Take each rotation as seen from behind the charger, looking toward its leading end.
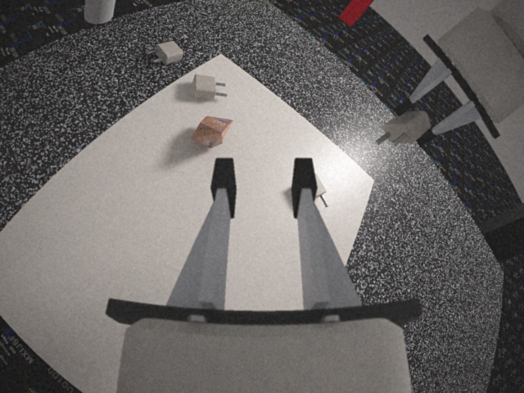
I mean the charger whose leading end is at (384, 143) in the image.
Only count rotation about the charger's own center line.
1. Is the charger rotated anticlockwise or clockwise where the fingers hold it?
anticlockwise
